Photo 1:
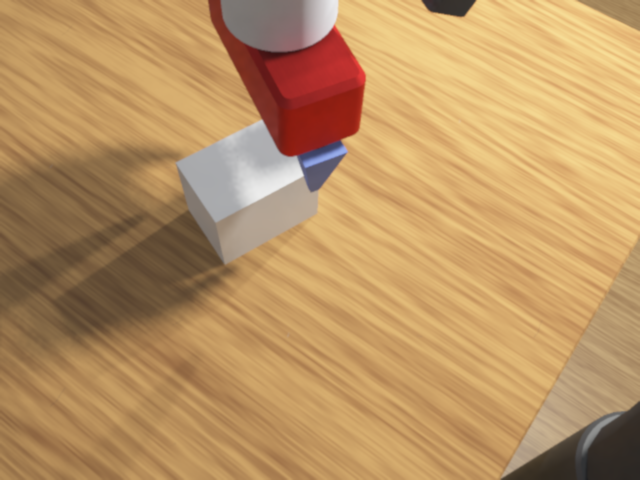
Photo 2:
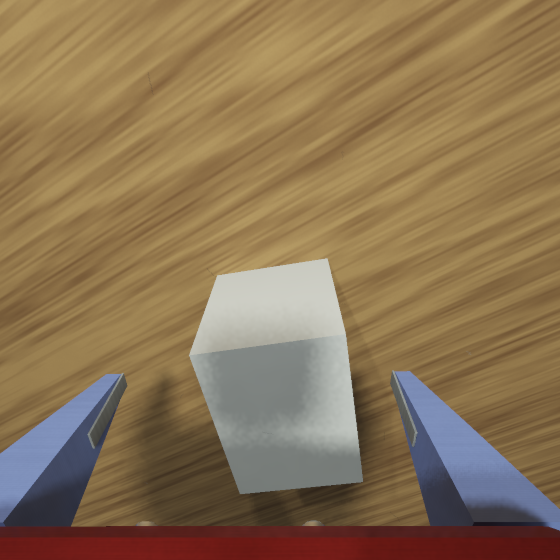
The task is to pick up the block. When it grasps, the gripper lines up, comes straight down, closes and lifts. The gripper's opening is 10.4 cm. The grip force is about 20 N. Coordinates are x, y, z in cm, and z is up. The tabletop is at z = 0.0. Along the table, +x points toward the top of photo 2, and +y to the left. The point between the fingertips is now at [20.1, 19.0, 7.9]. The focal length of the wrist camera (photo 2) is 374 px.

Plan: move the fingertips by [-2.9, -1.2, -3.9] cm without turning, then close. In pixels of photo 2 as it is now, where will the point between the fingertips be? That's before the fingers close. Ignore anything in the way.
[286, 368]

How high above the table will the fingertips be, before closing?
4.0 cm

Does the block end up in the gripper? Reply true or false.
true

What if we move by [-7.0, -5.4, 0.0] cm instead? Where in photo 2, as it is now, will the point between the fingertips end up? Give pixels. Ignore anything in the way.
[373, 491]

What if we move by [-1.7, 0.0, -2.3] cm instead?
[261, 371]

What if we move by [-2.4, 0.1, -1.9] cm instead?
[259, 388]

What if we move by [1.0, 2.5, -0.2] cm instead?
[192, 354]

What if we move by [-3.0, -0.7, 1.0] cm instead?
[275, 452]

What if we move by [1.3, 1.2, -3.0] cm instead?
[233, 308]

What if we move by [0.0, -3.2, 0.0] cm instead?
[338, 379]

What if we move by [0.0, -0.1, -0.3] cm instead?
[260, 372]
